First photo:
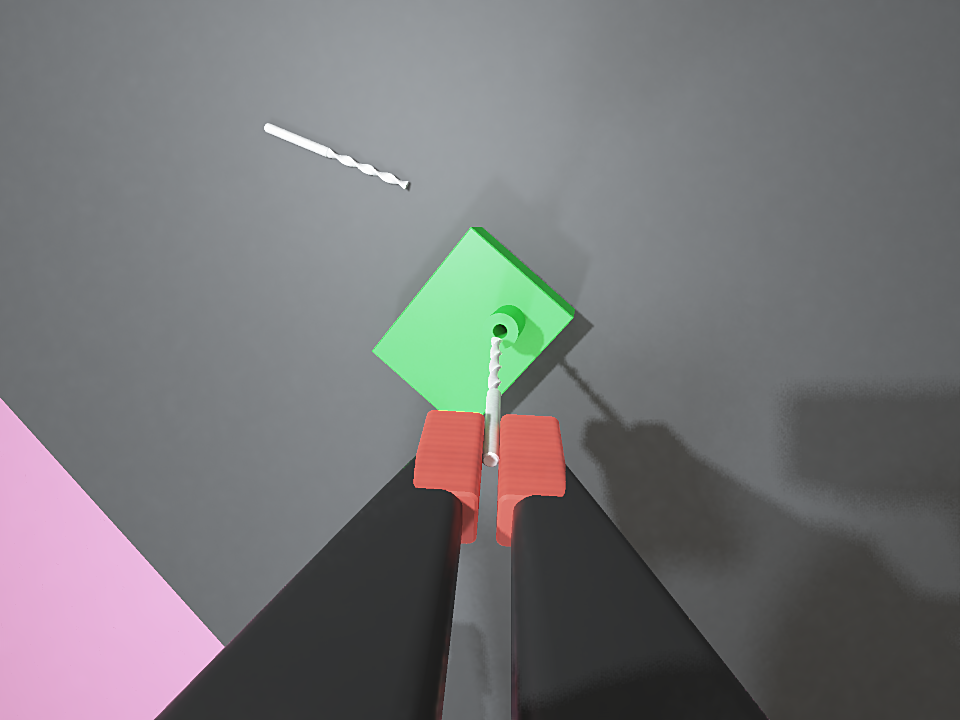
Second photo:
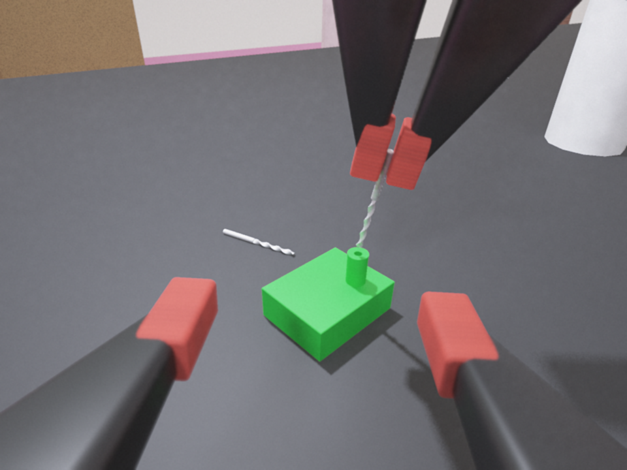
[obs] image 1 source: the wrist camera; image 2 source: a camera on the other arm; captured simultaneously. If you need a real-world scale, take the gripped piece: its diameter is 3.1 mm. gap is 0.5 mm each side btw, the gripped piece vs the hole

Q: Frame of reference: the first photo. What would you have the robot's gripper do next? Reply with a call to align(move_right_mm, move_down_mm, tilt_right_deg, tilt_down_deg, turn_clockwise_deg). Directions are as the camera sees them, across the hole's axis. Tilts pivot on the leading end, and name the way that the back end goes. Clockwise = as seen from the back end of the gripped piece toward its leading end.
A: align(0.0, -1.3, -8, -12, 0)
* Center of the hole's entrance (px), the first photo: (500, 331)
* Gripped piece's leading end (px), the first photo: (497, 339)
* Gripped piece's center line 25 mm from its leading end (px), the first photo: (494, 384)
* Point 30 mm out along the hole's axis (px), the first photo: (477, 356)
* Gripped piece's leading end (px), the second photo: (359, 246)
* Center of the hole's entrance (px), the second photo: (358, 253)
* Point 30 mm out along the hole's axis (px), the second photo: (363, 197)
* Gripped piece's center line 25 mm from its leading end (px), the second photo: (372, 206)
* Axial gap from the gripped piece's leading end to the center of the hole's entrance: 5.1 mm
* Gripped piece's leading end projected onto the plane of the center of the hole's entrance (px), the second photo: (358, 255)
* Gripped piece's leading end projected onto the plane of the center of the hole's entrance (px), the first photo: (500, 336)

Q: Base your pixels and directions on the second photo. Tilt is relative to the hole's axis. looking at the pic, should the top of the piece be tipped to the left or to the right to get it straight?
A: left

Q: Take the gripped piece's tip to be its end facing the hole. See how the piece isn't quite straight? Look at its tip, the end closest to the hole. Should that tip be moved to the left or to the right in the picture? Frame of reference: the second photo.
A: Right
